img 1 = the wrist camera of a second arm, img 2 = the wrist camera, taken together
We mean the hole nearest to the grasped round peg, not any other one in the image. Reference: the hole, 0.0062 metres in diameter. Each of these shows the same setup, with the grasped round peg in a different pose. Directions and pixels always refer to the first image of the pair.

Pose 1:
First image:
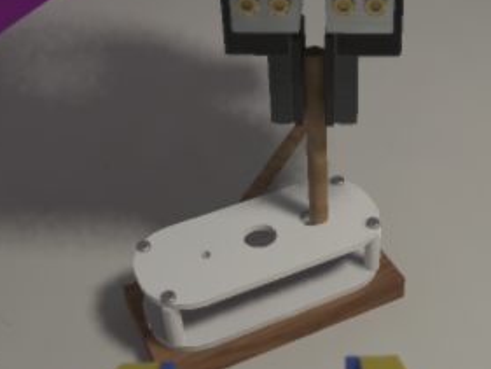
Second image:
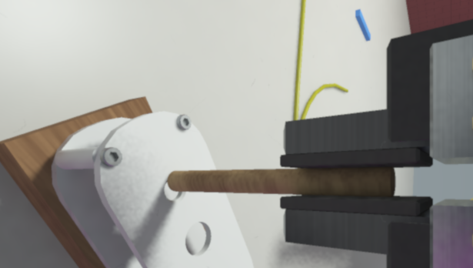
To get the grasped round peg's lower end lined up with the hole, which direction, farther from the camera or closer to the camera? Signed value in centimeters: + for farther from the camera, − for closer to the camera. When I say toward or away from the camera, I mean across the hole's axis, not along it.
0.02

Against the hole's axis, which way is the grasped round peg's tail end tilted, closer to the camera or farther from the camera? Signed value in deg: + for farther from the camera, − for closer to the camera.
0

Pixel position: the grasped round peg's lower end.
(318, 217)

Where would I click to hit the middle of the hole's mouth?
(311, 217)

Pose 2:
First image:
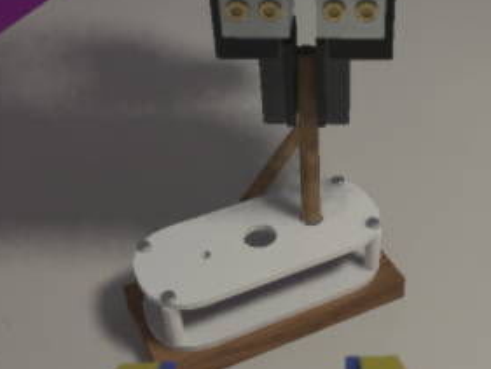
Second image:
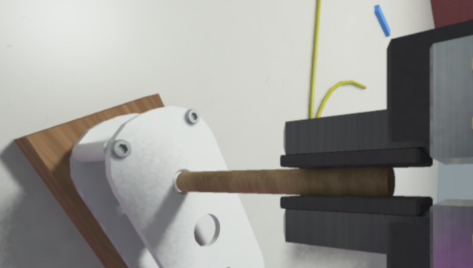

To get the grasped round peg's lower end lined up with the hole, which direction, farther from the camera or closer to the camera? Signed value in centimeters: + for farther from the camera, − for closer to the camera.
0.00

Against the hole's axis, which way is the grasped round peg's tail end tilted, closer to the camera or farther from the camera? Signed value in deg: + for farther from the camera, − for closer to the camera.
0

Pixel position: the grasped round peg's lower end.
(311, 216)

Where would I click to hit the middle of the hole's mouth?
(311, 217)
